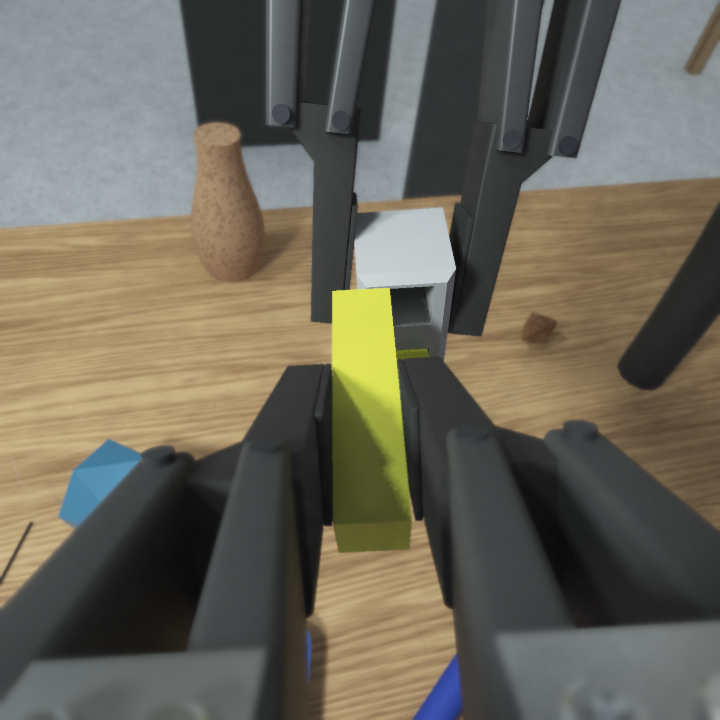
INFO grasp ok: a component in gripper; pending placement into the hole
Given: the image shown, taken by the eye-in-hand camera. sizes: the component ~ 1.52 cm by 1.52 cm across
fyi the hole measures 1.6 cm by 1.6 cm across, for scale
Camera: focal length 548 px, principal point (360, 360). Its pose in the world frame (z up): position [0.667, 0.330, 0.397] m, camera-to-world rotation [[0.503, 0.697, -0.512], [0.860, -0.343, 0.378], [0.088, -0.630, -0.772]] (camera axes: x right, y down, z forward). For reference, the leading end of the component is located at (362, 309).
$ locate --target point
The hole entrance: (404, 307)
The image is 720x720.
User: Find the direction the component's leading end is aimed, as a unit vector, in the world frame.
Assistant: [-0.88, 0.48, 0.00]
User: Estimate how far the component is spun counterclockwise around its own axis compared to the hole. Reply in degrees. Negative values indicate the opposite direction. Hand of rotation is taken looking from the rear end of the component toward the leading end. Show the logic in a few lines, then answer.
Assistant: Across its leading end, its midline runs from (334, 310) to (389, 307)
Matched to the hole, that would run from (334, 310) to (389, 307)
So it's rolled about 0°
Answer: 0
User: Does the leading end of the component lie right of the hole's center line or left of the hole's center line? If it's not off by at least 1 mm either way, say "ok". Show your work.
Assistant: Leading end at (362, 309), hole at (404, 307)
Gap along the axis ≈ 1.0 mm
Pushed straight in, it lands at (362, 306)
Its miss has a component of 42.1 px left
Scale that way ≈ 3.57 px/mm
Offset = 42.1 / 3.57 = 11.8 mm
Answer: left
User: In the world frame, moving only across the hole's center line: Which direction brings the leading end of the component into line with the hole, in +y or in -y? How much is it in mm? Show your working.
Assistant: Move right ≈ 11.8 mm, along [0.46, 0.87, 0.19]
Move away from the camera ≈ 2.3 mm, along [0.06, 0.18, -0.98]
y: 11.8 × 0.87 + 2.3 × 0.18 = 10.7 mm
Answer: +y, 10.7 mm
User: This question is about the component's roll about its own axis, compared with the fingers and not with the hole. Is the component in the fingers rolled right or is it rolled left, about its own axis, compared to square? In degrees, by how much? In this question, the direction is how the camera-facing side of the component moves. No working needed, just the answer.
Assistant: 0 degrees
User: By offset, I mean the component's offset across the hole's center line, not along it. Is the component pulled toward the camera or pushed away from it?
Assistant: pulled
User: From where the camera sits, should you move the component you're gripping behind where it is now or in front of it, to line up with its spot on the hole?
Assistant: Behind
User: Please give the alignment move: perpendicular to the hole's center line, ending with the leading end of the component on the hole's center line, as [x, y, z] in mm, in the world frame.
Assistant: [5.6, 10.7, 0.0]
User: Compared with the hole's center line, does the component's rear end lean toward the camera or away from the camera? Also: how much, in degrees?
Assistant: toward, 2 degrees
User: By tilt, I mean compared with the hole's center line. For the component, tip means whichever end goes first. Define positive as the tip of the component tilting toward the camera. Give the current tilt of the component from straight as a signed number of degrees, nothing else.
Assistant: -2
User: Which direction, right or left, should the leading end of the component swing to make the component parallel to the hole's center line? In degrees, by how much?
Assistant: left, 1 degree
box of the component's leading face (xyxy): [332, 287, 389, 329]
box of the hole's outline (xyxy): [375, 285, 434, 328]
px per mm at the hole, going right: 3.6
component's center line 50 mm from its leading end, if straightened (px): (373, 475)
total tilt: 2 degrees
